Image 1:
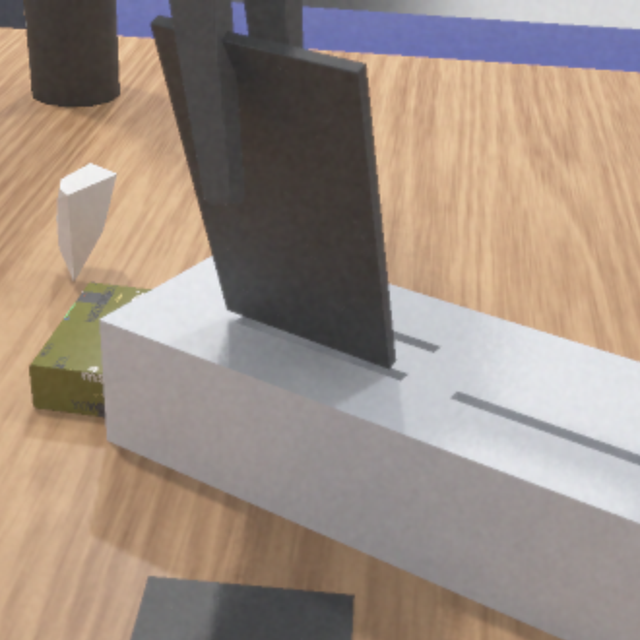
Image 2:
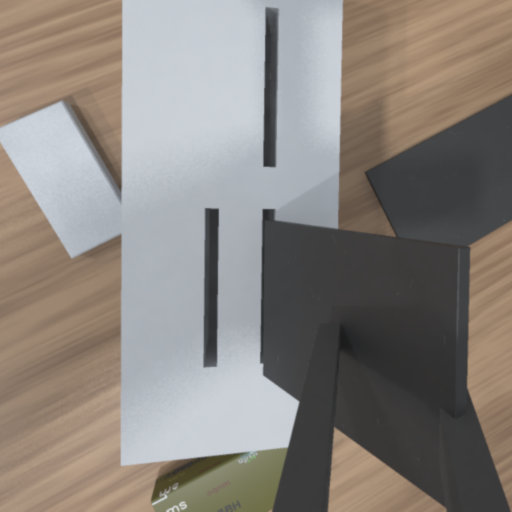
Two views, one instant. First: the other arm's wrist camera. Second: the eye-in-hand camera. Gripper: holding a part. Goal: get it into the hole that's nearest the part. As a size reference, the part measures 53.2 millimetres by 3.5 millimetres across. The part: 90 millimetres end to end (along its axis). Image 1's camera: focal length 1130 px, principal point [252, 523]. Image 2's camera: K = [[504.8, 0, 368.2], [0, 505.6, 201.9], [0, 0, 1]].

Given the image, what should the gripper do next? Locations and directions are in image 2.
Swing the part's tail end 21° to the left, pivoting on its tip. Move the part 3.3 mm toward the top of the picture. Then slide it straight in.
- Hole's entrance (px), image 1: [318, 347]
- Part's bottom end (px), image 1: [308, 335]
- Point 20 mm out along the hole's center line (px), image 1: [323, 280]
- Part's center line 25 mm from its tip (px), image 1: [296, 268]
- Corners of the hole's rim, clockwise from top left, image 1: [233, 321], [242, 315], [408, 374], [400, 380]
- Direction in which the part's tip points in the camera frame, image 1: [0.17, 0.55, 0.82]
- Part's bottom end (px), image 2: [268, 297]
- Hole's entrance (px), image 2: [267, 286]
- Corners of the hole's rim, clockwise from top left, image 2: [262, 208], [275, 208], [273, 362], [260, 363]
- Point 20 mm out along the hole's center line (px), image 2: [271, 299]
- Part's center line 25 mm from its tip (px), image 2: [303, 312]
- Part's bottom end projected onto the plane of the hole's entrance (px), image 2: [267, 295]
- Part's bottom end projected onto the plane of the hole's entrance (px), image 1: [308, 343]
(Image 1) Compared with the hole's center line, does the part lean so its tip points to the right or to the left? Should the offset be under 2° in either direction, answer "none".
Right
